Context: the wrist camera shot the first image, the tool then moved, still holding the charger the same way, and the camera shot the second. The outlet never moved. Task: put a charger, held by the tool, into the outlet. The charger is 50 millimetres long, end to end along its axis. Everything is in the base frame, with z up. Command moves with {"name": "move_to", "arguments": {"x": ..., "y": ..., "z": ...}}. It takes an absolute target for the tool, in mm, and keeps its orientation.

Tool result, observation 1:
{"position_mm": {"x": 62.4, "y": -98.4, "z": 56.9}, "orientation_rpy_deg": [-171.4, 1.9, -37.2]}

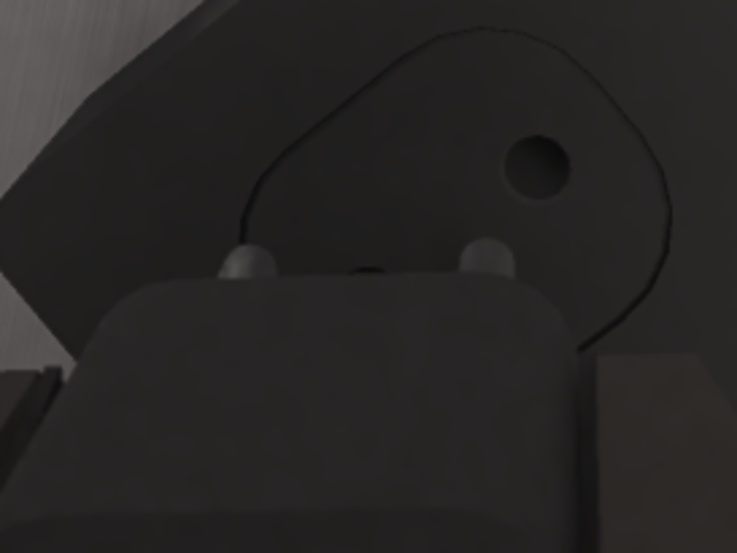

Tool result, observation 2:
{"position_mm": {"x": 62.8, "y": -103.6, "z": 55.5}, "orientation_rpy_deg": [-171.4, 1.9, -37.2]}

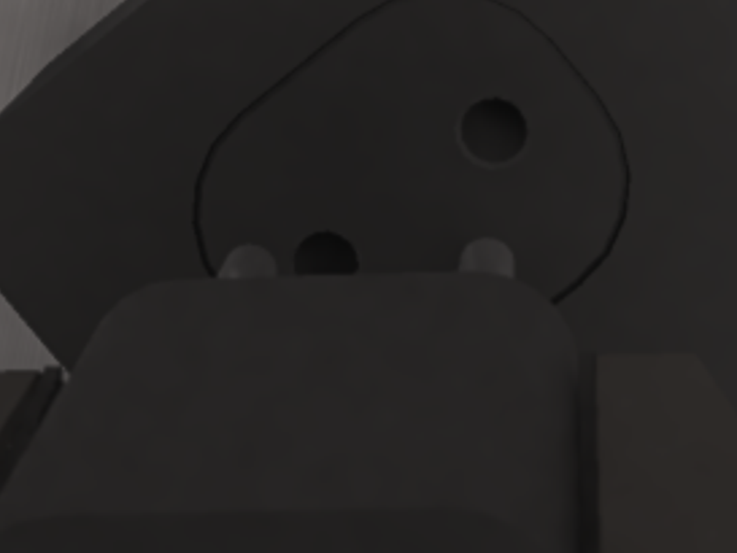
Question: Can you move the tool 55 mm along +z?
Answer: {"name": "move_to", "arguments": {"x": 62.8, "y": -103.6, "z": 110.5}}
